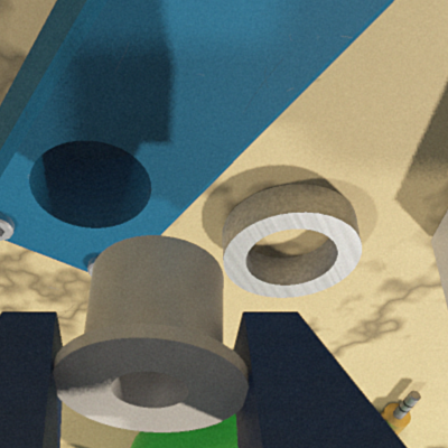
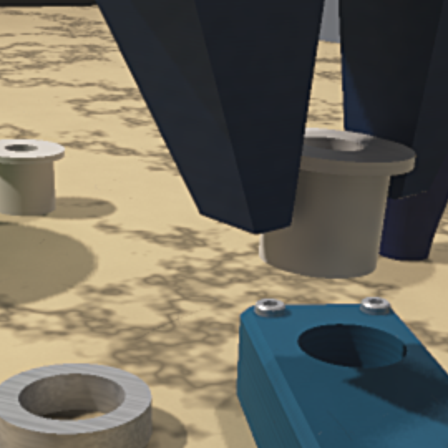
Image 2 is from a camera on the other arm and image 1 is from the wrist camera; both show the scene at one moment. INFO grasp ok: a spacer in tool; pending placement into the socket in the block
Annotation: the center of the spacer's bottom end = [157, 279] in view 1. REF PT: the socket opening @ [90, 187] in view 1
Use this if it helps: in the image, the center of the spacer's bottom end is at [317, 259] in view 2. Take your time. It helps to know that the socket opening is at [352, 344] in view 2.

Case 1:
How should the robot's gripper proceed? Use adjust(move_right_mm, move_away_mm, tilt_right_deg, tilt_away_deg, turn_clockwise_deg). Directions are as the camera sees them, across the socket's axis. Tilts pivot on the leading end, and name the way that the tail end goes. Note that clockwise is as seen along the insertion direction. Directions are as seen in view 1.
adjust(-11.4, 0.8, 2, 1, 0)
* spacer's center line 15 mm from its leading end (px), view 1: [151, 364]
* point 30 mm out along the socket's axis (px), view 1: [76, 342]
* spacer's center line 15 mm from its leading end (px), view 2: [328, 169]
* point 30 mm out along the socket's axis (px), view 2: [369, 182]
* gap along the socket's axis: 18.5 mm
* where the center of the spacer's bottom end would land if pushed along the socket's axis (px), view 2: [308, 360]
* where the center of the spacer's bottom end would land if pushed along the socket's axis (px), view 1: [159, 188]
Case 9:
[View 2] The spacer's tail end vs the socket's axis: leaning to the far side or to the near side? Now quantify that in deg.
far side, 1.3°
